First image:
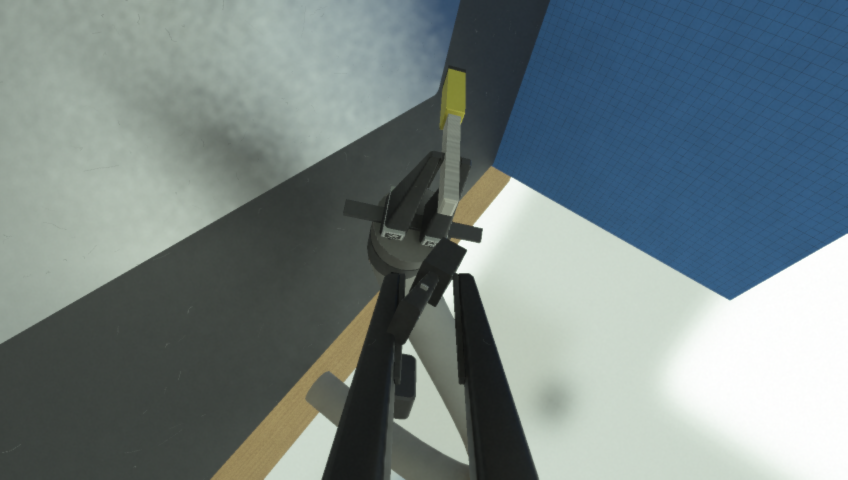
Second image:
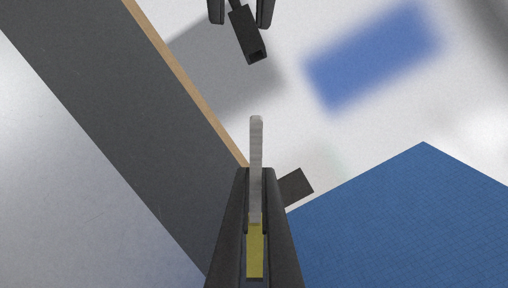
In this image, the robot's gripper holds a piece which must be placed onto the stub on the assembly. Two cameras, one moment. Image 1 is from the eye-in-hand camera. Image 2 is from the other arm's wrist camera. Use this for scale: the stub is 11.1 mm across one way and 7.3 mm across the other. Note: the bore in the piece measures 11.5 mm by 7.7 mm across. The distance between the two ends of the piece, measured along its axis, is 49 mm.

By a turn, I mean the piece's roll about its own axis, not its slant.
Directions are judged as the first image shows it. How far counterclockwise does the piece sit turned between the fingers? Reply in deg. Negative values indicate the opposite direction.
-23
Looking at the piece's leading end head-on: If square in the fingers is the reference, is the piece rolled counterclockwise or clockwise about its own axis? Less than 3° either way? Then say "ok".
Counterclockwise
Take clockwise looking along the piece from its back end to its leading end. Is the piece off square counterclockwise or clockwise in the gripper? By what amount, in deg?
23° clockwise
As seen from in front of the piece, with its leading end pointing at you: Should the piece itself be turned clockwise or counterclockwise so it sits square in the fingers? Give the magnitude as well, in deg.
23° clockwise
